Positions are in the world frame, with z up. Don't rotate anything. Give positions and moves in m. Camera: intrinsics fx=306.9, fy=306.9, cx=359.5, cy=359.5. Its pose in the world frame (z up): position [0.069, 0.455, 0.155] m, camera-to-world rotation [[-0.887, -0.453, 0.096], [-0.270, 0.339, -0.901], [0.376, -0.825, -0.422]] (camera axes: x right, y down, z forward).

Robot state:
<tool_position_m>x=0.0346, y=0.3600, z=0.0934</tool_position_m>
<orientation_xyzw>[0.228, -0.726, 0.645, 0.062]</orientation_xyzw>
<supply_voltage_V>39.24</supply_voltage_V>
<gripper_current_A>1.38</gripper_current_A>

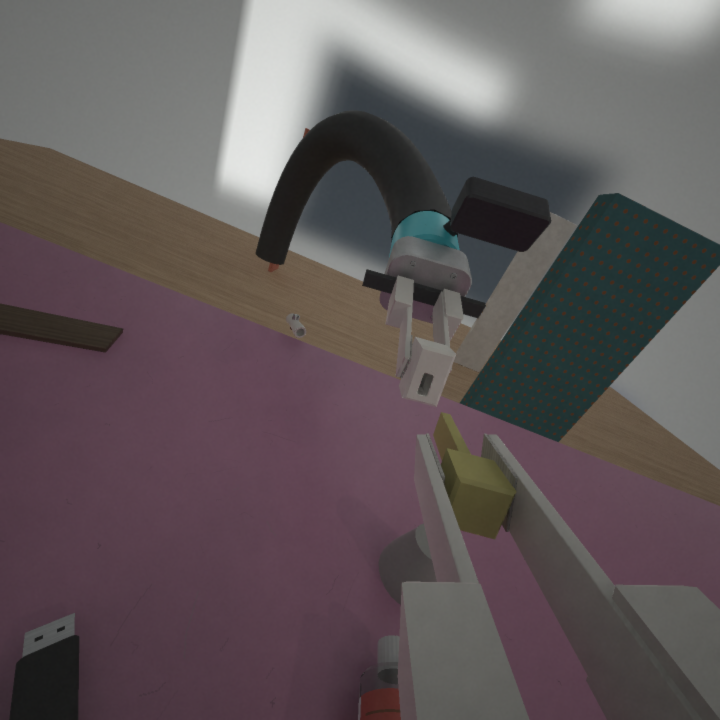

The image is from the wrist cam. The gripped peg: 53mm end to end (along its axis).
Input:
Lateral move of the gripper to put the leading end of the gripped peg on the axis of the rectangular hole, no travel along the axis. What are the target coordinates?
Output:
x=0.0348, y=0.3597, z=0.0953

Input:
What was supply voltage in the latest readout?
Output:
39.24 V
